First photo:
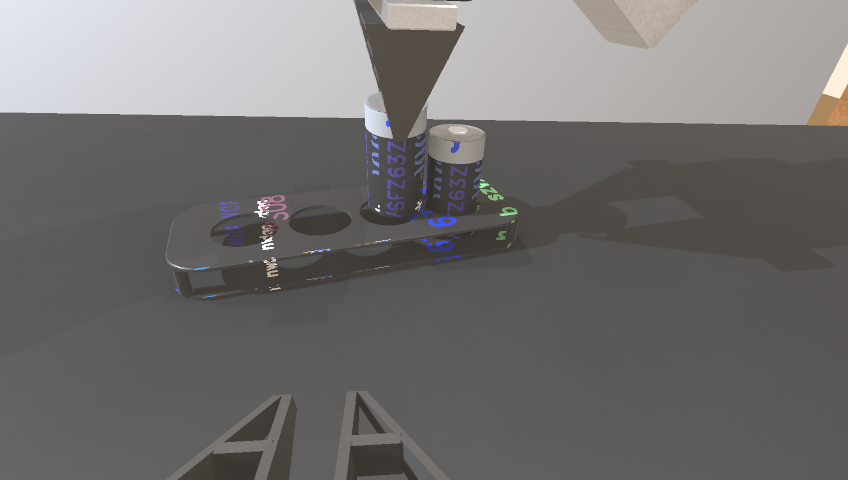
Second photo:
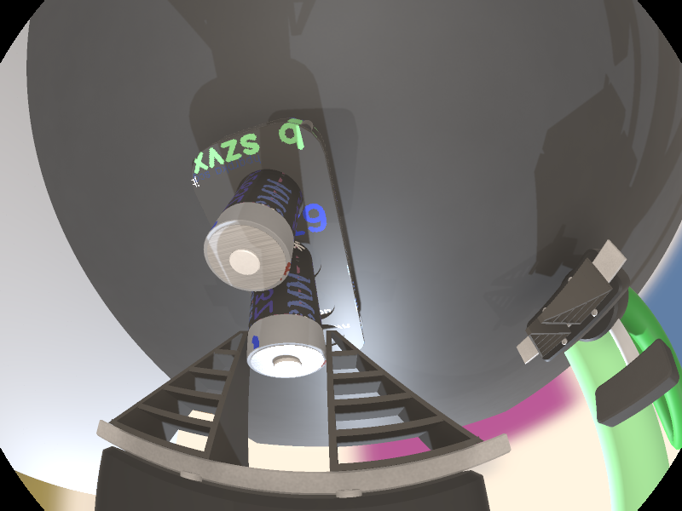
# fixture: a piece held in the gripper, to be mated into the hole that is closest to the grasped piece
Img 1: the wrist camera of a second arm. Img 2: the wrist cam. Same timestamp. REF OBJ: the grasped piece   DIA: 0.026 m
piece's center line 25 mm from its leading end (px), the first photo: (395, 155)
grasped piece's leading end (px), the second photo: (283, 262)
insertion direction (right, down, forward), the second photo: [-0.06, -0.62, 0.78]
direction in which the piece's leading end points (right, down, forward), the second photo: [-0.18, -0.62, 0.76]
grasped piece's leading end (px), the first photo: (395, 202)
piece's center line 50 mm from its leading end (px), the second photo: (287, 363)
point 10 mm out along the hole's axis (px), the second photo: (289, 277)
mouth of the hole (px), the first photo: (389, 210)
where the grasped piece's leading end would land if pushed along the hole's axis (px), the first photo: (395, 207)
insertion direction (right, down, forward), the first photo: [-0.04, 0.84, 0.54]
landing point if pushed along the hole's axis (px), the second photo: (284, 258)
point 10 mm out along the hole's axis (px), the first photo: (389, 191)
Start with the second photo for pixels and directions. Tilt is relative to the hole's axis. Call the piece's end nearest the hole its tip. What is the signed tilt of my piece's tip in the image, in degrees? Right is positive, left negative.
-7°
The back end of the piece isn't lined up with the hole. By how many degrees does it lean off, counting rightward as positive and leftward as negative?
+7°
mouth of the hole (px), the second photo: (291, 263)
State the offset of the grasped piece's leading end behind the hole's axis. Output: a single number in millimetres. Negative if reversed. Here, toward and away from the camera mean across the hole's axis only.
-2.4
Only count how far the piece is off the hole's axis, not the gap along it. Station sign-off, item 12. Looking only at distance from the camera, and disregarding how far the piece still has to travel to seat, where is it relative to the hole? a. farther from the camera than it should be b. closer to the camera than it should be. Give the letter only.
b
